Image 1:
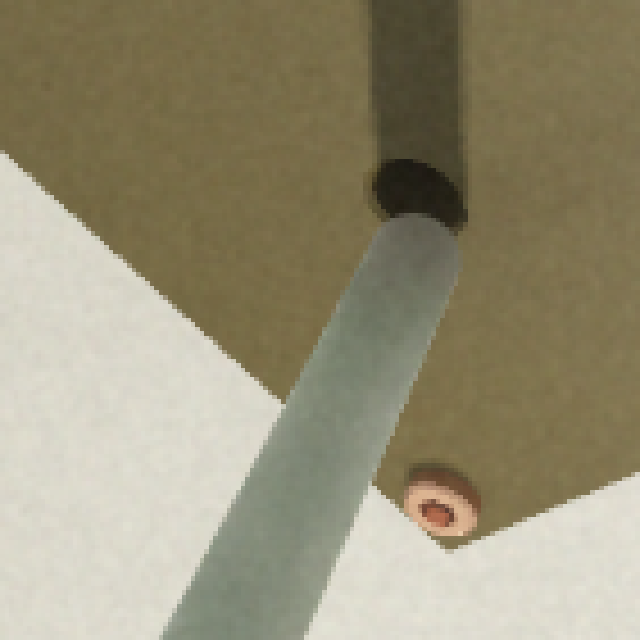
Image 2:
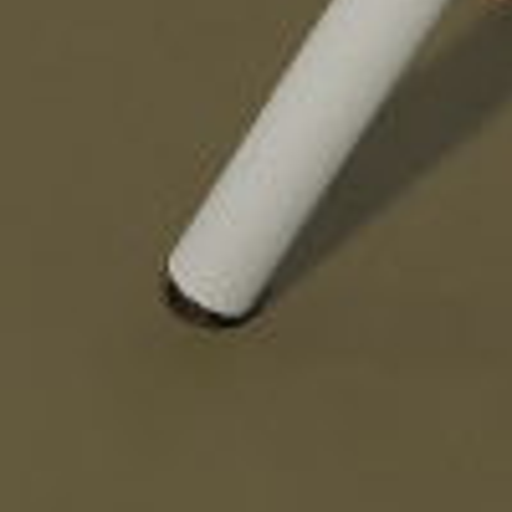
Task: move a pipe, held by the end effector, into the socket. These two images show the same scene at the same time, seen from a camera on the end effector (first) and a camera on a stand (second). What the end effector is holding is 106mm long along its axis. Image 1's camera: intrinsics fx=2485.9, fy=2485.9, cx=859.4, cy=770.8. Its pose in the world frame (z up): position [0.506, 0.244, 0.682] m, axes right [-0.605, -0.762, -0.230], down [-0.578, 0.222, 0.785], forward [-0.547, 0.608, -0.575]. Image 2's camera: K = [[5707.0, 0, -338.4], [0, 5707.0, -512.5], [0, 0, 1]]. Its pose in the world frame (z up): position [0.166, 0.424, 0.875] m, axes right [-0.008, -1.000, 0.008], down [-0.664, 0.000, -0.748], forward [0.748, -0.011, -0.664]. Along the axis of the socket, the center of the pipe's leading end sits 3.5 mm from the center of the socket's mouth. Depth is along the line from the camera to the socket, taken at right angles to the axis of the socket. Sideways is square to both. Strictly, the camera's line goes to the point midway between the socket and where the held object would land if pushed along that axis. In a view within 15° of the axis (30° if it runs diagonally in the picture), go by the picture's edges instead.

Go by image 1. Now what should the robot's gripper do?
Swing the pipe's back end 26.9° farther from the camera, pivoting on its tip. Move the pipe 2.0 mm left and 1.8 mm closer to the camera. Then slide it straight in.
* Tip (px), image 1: (416,258)
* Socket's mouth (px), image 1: (415,201)
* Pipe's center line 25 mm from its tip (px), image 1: (359,375)
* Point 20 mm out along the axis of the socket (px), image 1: (323,381)
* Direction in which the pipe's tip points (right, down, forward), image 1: [0.00, -0.50, 0.86]
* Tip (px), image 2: (210,282)
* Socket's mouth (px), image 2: (214,287)
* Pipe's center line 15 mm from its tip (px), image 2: (304,133)
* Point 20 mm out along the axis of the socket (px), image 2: (234,107)
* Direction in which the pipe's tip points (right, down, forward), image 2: [-0.42, 0.79, 0.45]
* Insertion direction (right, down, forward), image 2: [-0.01, 0.75, 0.66]
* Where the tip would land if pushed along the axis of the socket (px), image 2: (206,312)
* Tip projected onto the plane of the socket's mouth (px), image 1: (431,227)
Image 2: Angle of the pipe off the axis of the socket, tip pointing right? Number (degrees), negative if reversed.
-22.3
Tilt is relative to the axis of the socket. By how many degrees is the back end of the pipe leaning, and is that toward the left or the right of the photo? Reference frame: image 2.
22.3°, toward the right.
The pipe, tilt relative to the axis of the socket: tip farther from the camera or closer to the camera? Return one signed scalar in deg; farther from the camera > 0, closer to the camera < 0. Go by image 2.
-15.5
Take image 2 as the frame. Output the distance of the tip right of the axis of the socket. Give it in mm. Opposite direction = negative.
-0.4
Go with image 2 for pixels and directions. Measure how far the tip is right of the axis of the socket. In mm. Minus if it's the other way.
-0.4
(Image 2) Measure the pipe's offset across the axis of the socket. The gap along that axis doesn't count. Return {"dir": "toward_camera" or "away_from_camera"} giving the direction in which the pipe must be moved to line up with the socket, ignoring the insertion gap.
{"dir": "away_from_camera"}
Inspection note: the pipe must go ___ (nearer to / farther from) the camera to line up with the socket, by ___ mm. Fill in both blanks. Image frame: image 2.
Farther from, 2.6 mm
